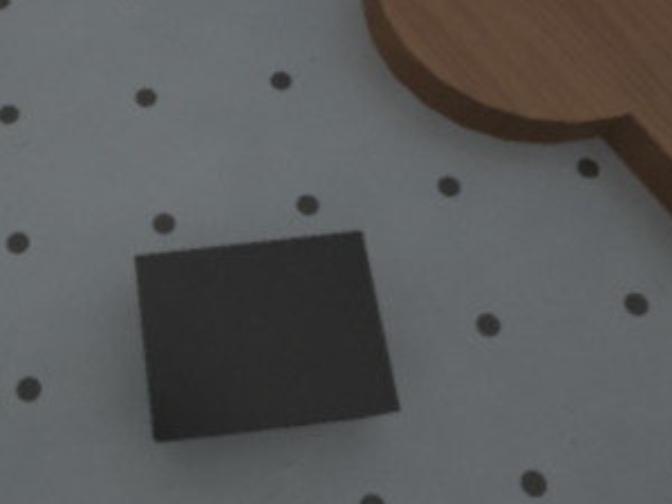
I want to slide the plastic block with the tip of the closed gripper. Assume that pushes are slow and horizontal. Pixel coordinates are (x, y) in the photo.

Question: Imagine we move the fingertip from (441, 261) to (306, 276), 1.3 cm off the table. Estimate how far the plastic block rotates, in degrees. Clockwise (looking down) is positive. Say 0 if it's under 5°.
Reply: -15
